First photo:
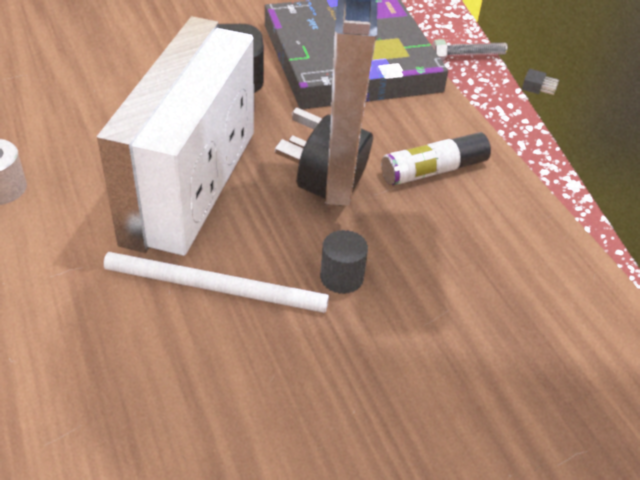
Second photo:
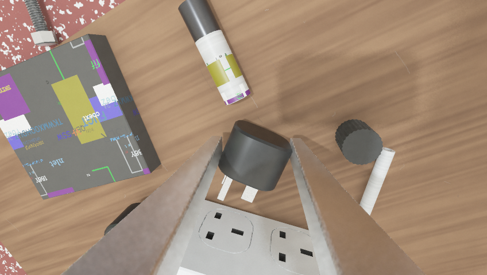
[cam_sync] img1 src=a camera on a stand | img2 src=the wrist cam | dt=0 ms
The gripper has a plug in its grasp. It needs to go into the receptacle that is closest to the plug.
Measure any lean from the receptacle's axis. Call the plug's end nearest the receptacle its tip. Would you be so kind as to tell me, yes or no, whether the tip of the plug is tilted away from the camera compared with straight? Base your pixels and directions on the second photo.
No
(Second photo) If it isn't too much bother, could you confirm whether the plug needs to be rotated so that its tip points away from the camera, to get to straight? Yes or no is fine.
Yes
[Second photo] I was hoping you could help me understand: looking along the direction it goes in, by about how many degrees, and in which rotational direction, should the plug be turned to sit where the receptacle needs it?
5° clockwise
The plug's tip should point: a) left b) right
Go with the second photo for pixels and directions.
b
